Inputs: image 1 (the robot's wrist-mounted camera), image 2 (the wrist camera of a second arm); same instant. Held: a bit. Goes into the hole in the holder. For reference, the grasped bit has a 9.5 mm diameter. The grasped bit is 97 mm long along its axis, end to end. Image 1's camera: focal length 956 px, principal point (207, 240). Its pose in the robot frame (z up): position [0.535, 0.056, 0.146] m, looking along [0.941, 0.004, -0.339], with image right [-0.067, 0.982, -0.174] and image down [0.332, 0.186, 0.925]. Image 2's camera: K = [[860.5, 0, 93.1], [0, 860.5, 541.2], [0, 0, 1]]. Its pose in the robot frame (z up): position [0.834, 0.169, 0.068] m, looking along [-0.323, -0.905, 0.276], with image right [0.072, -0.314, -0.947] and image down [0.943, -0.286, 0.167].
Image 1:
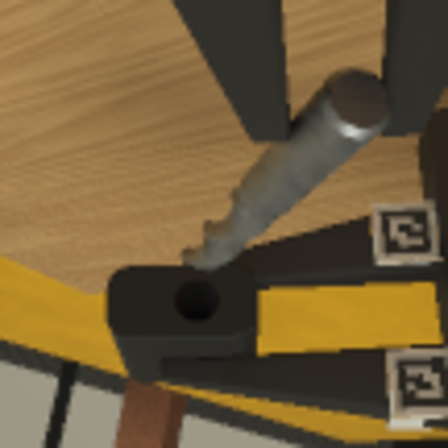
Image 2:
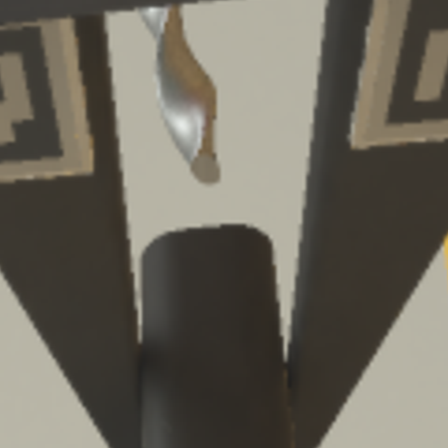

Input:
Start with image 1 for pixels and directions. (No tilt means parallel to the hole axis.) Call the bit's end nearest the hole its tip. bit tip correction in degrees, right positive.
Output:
12.6
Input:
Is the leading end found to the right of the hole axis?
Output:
Yes
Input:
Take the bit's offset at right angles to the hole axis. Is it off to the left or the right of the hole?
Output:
right
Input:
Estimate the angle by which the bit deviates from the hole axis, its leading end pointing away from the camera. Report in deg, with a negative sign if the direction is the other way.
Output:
+11.3
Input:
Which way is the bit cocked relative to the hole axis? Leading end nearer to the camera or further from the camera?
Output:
Further
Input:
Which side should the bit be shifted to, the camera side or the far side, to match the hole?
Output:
The camera side, 0.9 mm.
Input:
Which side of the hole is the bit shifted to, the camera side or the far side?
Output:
The far side, 0.9 mm.
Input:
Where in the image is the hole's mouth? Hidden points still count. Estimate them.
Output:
(197, 300)
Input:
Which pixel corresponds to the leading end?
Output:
(199, 259)
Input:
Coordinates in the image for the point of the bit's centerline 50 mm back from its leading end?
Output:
(259, 199)
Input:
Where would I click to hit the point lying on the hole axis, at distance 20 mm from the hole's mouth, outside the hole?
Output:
(193, 270)
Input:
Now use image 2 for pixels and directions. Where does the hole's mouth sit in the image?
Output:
(207, 298)
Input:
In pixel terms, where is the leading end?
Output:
(206, 170)
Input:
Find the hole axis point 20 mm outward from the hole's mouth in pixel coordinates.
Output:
(201, 197)
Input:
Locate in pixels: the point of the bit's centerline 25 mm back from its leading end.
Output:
(172, 37)
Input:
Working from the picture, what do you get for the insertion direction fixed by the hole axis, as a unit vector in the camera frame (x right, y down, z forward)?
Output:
[0.00, 0.92, -0.40]
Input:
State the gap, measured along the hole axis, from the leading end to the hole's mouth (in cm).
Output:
2.41 cm
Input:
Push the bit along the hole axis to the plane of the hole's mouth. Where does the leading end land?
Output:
(214, 290)
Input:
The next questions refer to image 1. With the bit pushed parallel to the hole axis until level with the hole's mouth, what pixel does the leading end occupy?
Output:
(203, 296)
